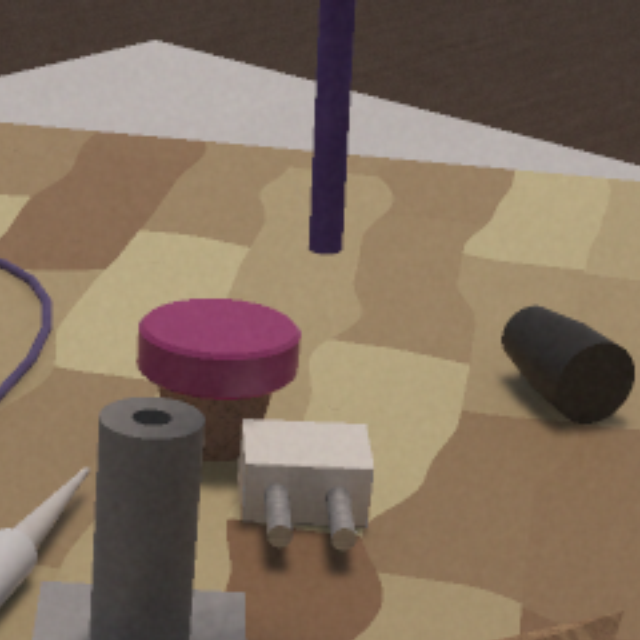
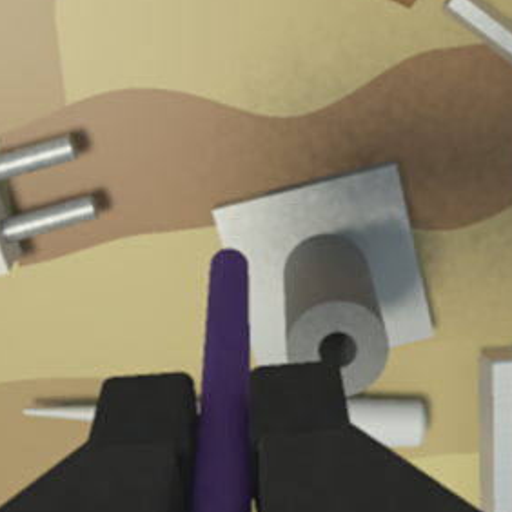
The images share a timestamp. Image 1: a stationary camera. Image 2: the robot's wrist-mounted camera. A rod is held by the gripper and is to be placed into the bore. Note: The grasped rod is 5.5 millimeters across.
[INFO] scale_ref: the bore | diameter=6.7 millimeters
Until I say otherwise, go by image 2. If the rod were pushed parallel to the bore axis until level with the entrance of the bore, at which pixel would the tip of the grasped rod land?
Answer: [234, 217]
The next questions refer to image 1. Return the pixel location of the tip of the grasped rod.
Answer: [325, 248]
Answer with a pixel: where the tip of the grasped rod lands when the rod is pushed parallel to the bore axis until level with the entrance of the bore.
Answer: [310, 400]
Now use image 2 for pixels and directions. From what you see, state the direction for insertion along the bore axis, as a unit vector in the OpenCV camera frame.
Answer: [-0.05, -0.41, 0.91]
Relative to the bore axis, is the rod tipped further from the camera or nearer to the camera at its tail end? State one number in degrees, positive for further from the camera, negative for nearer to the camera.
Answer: 2
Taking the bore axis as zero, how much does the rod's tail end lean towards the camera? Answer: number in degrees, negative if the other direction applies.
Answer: -2
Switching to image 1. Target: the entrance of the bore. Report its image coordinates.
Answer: [152, 417]
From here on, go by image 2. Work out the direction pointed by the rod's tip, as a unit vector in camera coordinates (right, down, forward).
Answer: [-0.07, -0.44, 0.89]
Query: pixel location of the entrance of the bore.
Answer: [337, 350]
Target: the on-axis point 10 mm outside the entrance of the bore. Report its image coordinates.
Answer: [341, 372]
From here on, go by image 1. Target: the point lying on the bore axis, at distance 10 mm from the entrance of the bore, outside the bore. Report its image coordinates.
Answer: [155, 360]
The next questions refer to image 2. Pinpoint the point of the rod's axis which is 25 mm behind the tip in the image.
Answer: [227, 337]
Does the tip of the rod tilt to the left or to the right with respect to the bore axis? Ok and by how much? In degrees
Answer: left, 1 deg
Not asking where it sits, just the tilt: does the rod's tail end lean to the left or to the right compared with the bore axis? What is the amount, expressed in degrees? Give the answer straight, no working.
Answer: right, 1 deg
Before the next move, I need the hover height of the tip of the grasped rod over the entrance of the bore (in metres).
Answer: 0.0266 m
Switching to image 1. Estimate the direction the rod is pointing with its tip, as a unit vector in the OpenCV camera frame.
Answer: [0.03, 0.87, 0.49]
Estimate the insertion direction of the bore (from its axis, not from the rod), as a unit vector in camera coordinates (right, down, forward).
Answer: [-0.01, 0.87, 0.49]
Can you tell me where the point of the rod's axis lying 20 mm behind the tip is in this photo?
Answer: [331, 127]
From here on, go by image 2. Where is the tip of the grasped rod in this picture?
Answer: [229, 266]
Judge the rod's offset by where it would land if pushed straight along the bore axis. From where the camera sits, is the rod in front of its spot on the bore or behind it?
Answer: in front
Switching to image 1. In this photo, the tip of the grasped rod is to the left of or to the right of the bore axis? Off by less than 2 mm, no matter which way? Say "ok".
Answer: right
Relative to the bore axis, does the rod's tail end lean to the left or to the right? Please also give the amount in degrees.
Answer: left, 3 deg
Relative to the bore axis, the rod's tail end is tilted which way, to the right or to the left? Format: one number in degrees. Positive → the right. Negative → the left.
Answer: -3
